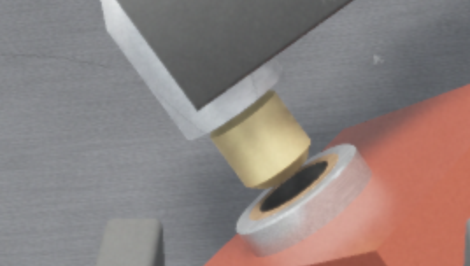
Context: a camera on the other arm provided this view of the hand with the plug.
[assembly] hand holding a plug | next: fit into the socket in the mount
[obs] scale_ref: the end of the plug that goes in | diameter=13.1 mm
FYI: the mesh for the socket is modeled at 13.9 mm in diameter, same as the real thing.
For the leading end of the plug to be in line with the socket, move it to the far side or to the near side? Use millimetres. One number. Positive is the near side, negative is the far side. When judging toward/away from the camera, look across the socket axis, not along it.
-0.1
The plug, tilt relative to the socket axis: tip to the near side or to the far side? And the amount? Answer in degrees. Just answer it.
0.1 degrees to the far side
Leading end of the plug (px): [284, 172]
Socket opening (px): [294, 186]
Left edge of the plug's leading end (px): [262, 188]
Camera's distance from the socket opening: 20.8 cm
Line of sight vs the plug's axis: 77.6 degrees
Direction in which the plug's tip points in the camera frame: [0.57, 0.80, 0.19]
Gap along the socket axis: 2.9 mm
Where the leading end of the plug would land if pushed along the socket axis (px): [294, 186]
